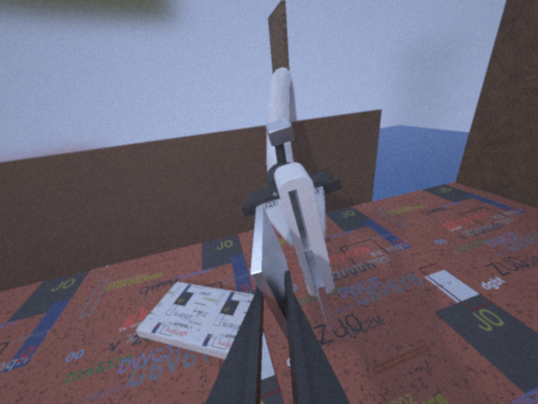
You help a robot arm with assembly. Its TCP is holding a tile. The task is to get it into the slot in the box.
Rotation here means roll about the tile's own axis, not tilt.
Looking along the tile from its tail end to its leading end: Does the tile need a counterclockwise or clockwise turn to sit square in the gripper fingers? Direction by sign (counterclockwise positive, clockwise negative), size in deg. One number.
-18

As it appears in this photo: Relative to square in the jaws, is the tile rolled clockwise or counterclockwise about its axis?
counterclockwise

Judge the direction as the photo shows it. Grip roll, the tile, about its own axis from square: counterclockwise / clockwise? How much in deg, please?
18° counterclockwise
